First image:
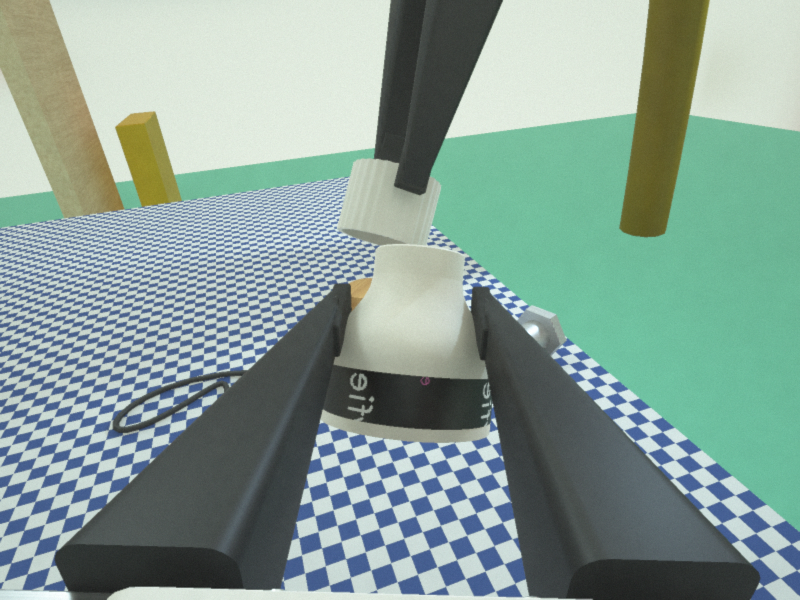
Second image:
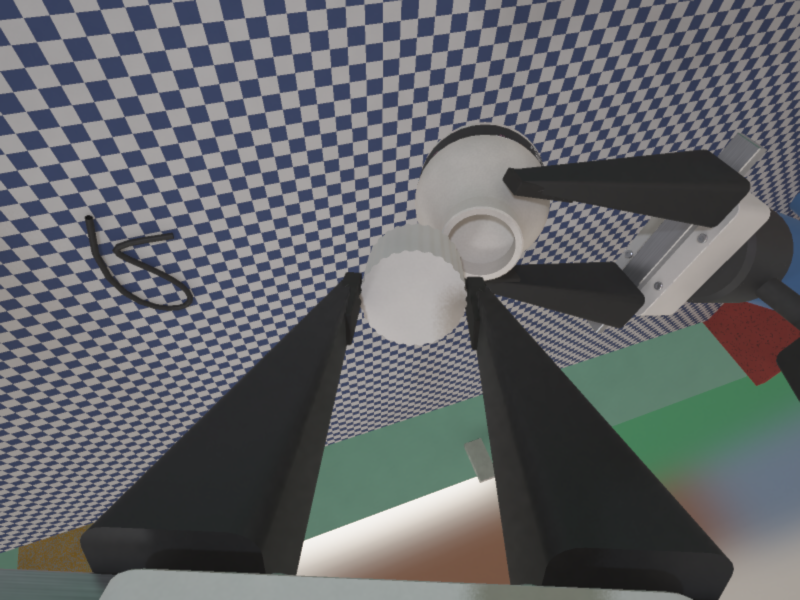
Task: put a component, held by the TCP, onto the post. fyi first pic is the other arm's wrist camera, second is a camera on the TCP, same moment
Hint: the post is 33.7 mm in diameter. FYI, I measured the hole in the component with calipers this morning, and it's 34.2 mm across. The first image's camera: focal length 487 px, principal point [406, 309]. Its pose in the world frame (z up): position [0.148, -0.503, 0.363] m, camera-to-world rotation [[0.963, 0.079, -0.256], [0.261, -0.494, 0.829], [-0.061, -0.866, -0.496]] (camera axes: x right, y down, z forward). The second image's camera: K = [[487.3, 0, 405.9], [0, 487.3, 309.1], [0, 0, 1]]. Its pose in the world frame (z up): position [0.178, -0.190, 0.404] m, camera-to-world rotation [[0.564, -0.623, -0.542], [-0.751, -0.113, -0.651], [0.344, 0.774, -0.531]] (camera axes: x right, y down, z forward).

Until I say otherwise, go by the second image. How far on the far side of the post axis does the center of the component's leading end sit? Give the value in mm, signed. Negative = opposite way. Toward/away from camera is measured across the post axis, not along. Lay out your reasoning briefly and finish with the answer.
The second image: leading end at [414, 268], post at [480, 246]
The first image: leading end at [380, 240], post at [420, 252]
Let g be the gap along the axis, d the offset away from the second image's camera, and s the offset to the right in the second image
s ≈ -25.4 mm
In the second image it looks 9.0 mm out along the axis: 0.47 g + 0.87 d + 0.12 s = 9.0
In the first image it looks 3.4 mm out along the axis: 0.99 g + 0.05 d + 0.16 s = 3.4
Solving: g = 7.0 mm, d = 10.0 mm
Answer: +10.0
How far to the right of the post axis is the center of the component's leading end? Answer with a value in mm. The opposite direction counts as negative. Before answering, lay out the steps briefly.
Leading end at [414, 268], post at [480, 246]
Gap along the axis ≈ 7.0 mm
Pushed straight on, it lands at [416, 260]
Its miss has a component of 62.1 px left
Scale that way ≈ 2.44 px/mm
Offset = 62.1 / 2.44 = 25.5 mm
Answer: -25.5
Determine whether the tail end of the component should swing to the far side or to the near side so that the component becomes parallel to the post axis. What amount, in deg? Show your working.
If it were straight, the component would be seen about 32° from end-on
It's seen about 24° from end-on
Its tail end leans 32 - 24 = 8° to the near side, so its leading end points to the far side
Answer: 8 degrees to the far side
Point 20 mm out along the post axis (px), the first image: [425, 200]
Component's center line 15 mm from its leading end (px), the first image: [389, 206]
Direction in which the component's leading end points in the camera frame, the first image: [-0.25, 0.97, 0.00]
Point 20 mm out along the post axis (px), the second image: [480, 271]
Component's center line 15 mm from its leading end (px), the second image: [413, 284]
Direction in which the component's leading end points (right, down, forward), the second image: [0.03, -0.48, 0.88]
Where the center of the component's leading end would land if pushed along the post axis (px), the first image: [379, 257]
